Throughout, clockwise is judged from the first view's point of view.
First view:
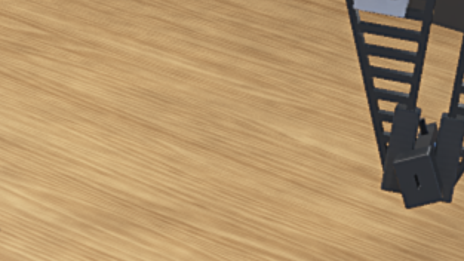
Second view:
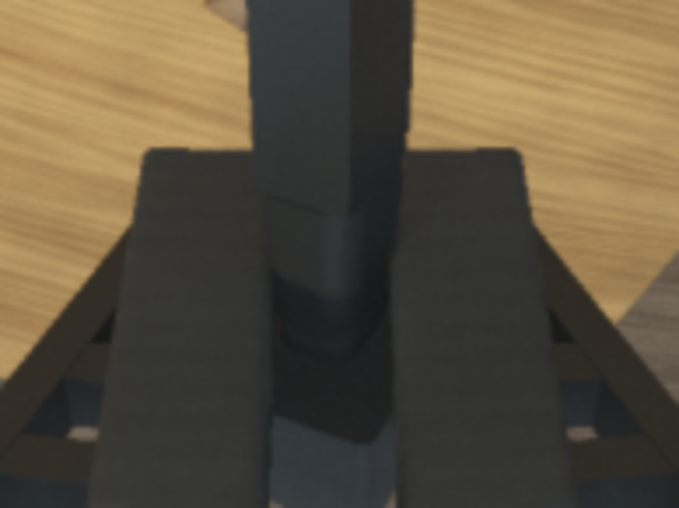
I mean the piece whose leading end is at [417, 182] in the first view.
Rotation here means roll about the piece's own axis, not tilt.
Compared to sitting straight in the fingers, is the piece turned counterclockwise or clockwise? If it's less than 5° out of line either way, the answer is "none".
Counterclockwise
